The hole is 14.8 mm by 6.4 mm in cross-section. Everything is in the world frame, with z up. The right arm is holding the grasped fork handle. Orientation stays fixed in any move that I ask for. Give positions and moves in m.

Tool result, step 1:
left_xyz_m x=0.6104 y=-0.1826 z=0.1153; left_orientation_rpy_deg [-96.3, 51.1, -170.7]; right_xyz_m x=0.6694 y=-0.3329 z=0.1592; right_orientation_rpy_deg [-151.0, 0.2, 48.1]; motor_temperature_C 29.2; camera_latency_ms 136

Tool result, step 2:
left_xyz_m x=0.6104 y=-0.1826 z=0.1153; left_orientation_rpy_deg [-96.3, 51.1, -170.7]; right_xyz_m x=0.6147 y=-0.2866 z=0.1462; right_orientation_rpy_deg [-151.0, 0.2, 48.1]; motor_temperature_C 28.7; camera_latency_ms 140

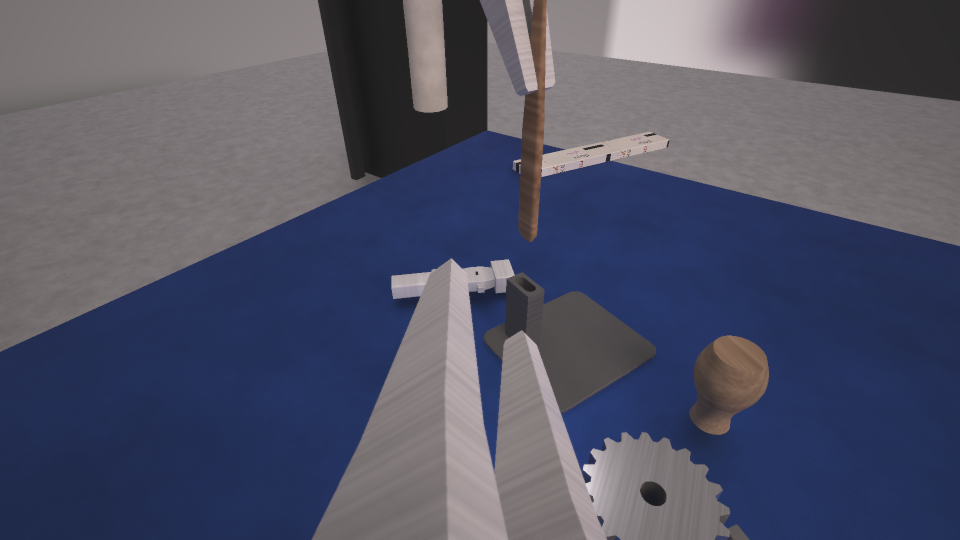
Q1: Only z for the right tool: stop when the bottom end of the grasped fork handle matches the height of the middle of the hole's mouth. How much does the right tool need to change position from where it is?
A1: x=0.0000 y=0.0000 z=-0.0296
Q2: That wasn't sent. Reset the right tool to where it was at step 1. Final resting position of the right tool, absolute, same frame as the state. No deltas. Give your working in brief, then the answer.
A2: Now at x=0.6147 y=-0.2866 z=0.1462
Move by x=0.0547 y=-0.0463 z=0.0130
x: 0.6147 + 0.0547 = 0.6694
y: -0.2866 - 0.0463 = -0.3329
z: 0.1462 + 0.0130 = 0.1592
Final answer: x=0.6694 y=-0.3329 z=0.1592
